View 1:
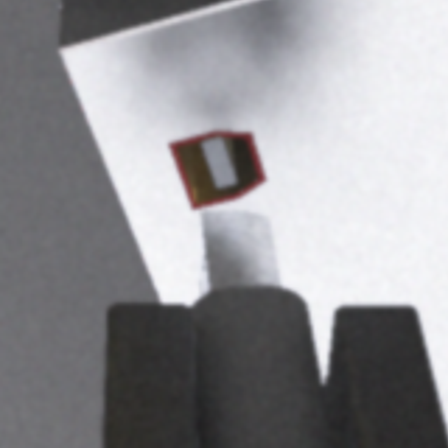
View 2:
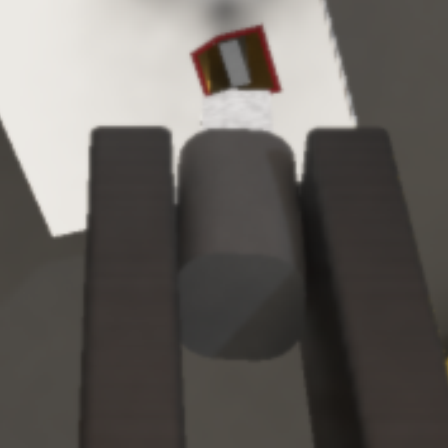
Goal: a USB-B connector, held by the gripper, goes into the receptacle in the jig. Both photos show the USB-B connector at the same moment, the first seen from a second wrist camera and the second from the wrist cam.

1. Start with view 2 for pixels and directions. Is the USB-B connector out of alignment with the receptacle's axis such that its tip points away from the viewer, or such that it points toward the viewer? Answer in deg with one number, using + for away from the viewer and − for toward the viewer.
7
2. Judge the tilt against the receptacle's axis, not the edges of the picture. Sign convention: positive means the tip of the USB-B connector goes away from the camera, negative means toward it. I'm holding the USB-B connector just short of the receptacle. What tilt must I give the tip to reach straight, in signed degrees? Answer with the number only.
-7
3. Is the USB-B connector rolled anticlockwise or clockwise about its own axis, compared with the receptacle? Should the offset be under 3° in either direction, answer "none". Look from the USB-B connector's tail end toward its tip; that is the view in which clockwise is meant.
Clockwise
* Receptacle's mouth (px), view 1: (219, 167)
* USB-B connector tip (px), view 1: (232, 235)
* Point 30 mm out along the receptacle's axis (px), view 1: (239, 360)
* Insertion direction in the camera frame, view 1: [-0.02, -0.64, 0.77]
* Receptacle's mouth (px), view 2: (234, 67)
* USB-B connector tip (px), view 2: (234, 120)
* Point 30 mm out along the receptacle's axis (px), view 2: (249, 231)
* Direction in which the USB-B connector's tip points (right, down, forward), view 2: [0.07, -0.45, 0.89]
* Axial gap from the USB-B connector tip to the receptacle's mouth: 11 mm
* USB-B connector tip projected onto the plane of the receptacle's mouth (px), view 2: (229, 65)
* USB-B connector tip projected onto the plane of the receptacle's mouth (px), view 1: (225, 169)
